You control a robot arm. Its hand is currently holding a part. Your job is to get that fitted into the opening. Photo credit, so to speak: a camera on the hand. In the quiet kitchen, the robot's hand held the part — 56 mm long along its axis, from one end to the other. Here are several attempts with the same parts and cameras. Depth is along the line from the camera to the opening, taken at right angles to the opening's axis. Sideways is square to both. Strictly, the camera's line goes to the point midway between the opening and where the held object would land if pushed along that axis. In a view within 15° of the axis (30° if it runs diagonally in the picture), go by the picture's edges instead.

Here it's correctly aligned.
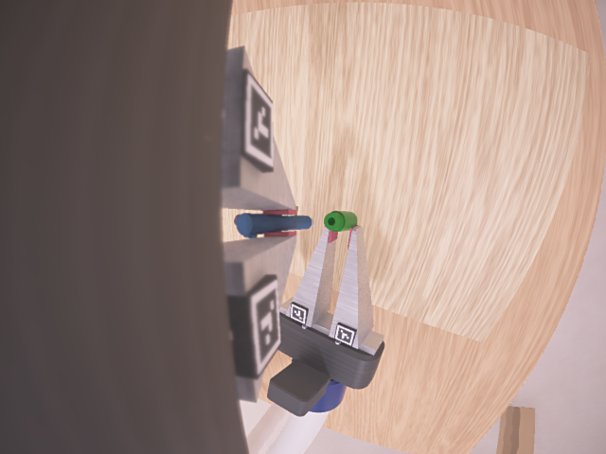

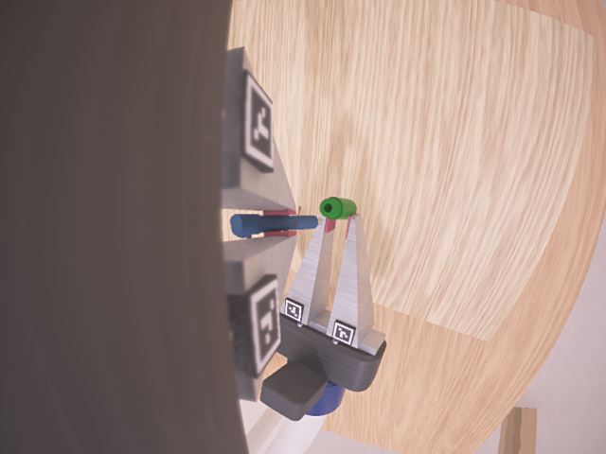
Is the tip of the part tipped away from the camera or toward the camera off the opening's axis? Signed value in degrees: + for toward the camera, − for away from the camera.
12
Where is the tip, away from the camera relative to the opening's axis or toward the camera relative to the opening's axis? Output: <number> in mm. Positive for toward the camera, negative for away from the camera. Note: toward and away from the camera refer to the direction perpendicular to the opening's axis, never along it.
1
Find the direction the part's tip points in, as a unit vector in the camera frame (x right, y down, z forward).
[0.69, -0.04, 0.72]

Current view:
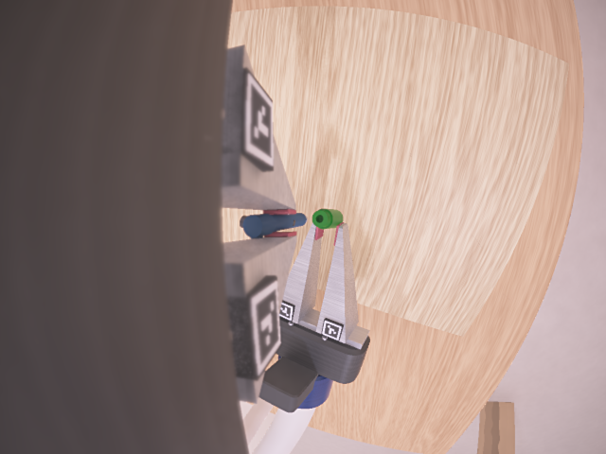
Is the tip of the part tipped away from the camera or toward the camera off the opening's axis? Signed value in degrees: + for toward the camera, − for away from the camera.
-4
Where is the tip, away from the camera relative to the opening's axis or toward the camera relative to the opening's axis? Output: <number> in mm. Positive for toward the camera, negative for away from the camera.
2
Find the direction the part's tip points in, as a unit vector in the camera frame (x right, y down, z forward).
[0.38, -0.08, 0.92]

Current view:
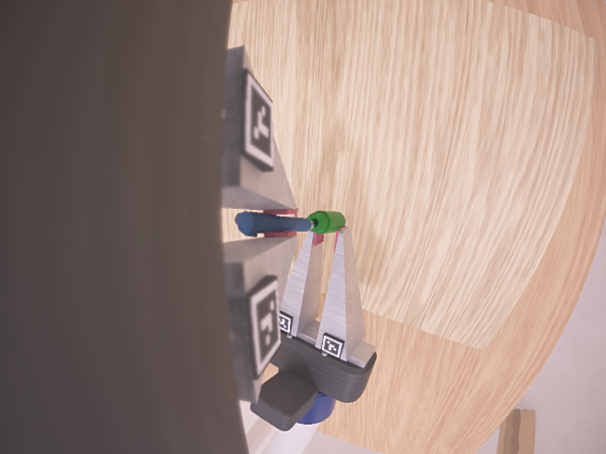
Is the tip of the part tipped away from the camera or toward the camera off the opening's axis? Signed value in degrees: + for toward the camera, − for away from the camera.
-1
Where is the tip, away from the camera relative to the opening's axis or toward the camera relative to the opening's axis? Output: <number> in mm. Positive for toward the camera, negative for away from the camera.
0
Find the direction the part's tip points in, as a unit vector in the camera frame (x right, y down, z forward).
[0.51, 0.01, 0.86]

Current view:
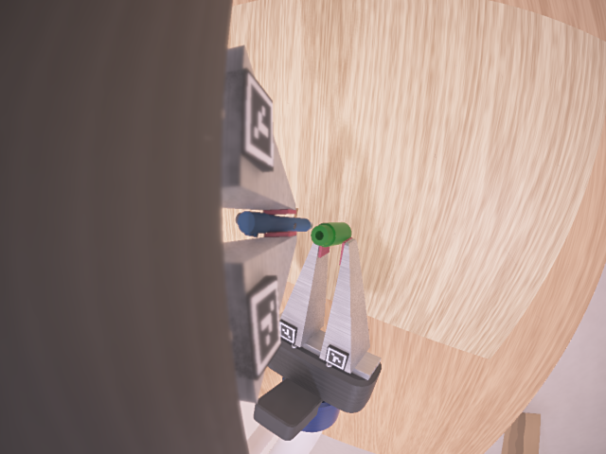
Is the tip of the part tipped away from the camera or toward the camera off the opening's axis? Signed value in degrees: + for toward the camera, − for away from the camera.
-4
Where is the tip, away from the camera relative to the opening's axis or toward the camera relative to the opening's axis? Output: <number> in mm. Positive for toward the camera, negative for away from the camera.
-5
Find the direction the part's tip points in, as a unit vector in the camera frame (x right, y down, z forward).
[0.49, 0.02, 0.87]

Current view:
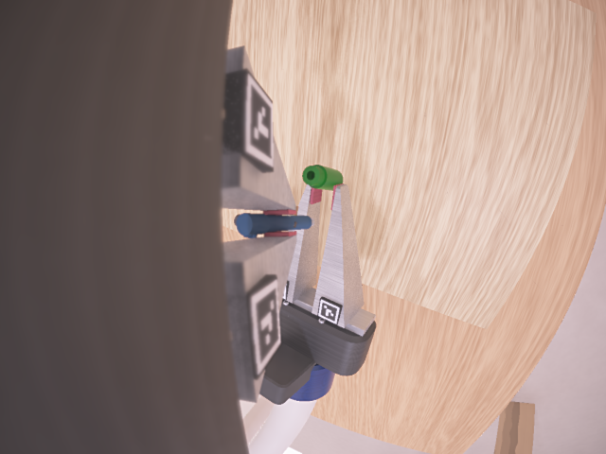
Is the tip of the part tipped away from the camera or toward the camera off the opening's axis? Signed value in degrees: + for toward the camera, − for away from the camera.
0
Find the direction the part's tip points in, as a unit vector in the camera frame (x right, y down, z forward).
[0.53, -0.03, 0.85]

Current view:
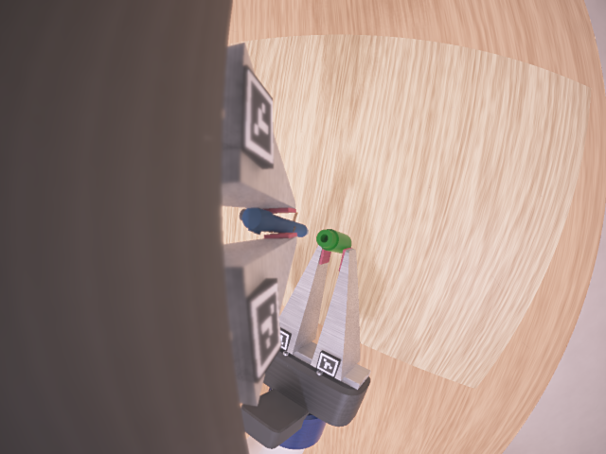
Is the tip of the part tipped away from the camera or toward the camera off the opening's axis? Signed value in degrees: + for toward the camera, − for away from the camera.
-8
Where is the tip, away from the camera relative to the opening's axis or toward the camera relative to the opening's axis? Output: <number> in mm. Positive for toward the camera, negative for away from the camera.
-3
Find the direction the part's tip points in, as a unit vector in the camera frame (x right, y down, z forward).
[0.40, 0.12, 0.91]

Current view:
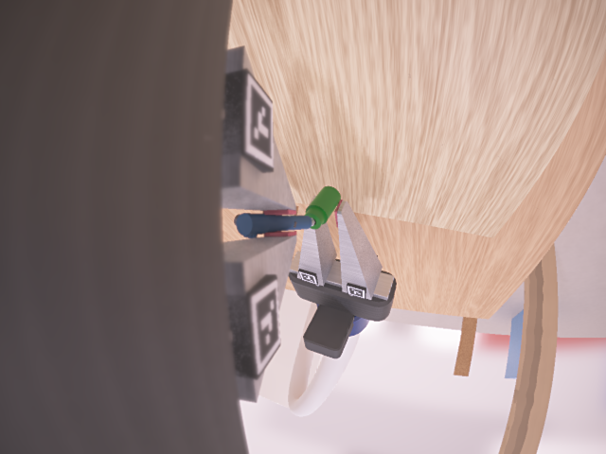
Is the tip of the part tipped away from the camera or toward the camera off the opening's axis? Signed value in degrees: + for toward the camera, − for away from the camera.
-26
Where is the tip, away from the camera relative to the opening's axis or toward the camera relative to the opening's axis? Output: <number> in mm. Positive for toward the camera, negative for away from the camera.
2
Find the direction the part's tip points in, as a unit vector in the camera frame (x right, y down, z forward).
[0.53, -0.03, 0.85]
